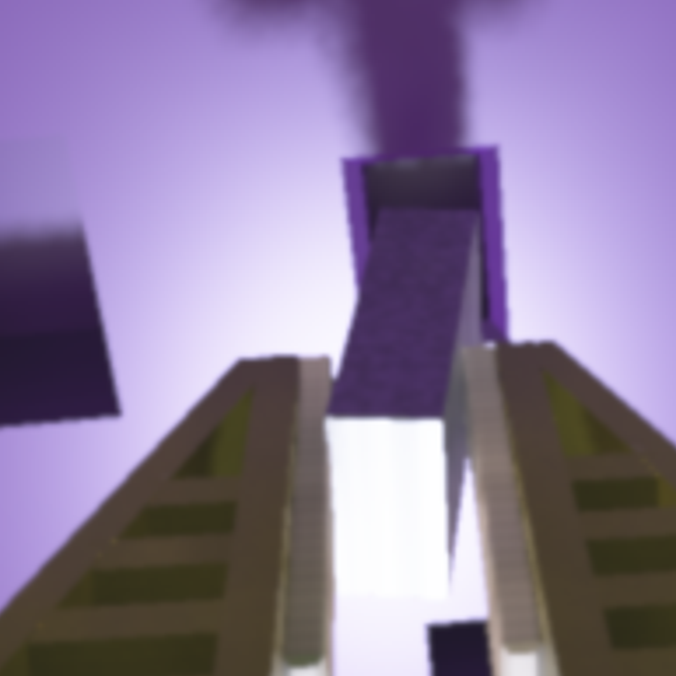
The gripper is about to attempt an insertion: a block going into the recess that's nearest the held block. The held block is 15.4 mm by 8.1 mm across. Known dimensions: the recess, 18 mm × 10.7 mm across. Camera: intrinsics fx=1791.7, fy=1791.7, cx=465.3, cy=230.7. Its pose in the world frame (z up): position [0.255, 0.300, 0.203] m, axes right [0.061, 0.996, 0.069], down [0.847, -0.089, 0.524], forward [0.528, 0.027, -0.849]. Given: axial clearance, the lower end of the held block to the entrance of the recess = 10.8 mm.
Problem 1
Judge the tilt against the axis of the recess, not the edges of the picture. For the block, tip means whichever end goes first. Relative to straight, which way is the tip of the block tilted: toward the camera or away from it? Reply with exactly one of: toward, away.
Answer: away
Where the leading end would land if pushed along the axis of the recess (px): x=425, y=222
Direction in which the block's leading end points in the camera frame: [0.09, -0.48, 0.87]
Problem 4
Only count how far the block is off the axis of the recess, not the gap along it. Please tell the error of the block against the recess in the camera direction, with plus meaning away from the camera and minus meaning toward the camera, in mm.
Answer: -3.2 mm
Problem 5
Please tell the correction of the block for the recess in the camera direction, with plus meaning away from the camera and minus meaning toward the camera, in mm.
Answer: +3.2 mm
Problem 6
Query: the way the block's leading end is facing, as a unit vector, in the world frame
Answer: [0.06, 0.15, -0.99]
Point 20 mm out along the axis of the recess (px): x=441, y=385
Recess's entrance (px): x=428, y=253
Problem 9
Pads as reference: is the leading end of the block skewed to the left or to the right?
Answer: Right
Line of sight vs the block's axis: 31.4°
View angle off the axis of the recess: 32.5°
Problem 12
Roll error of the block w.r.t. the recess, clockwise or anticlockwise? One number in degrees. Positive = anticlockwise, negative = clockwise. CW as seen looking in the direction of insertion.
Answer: -2.2
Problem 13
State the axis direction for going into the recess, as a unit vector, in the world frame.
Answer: [0.00, 0.00, -1.00]
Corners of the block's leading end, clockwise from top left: x=380, y=207, x=478, y=209, x=481, y=366, x=388, y=364
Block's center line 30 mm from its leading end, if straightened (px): x=454, y=524
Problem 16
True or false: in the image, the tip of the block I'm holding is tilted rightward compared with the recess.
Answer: True
